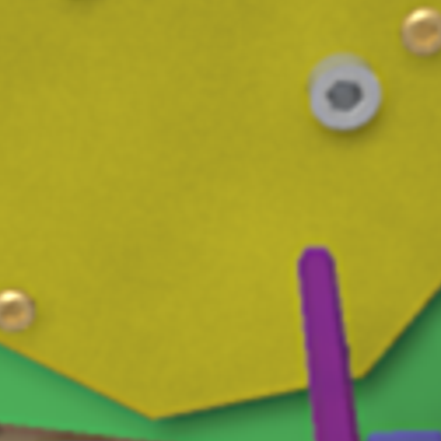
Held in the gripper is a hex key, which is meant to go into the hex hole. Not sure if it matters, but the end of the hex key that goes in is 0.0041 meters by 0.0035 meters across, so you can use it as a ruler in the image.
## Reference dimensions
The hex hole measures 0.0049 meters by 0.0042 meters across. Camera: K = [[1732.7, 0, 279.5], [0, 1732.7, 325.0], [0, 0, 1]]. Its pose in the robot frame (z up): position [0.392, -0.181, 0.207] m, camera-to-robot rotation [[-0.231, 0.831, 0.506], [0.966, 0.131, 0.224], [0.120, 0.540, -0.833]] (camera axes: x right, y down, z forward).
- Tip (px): (315, 260)
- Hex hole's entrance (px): (345, 97)
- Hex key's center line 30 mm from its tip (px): (333, 404)
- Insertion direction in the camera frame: [-0.12, -0.54, 0.83]
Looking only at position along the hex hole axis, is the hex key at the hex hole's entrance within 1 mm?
No
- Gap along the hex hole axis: 44.5 mm
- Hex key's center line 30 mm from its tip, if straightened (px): (360, 427)
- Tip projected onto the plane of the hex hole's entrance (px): (267, 82)
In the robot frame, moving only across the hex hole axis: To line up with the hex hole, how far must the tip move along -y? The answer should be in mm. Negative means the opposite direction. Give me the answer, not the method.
-10.4
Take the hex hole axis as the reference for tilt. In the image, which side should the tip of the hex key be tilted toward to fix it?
Left
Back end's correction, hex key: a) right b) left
a
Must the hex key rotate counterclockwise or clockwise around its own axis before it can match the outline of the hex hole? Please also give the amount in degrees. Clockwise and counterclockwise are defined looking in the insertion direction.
Can't tell exactly from this view: probably between 37.0° clockwise and 8.0° clockwise. I'd look again from closer, or from another side.
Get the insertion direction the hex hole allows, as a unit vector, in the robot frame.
[0.00, 0.00, -1.00]
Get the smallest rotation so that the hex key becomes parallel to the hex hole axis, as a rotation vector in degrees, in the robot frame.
[-6, 4, 0]
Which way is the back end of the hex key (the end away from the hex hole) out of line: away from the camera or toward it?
Toward it
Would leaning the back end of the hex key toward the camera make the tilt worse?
Yes
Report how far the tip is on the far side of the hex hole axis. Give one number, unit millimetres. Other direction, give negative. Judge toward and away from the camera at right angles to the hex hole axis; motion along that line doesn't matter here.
-5.4
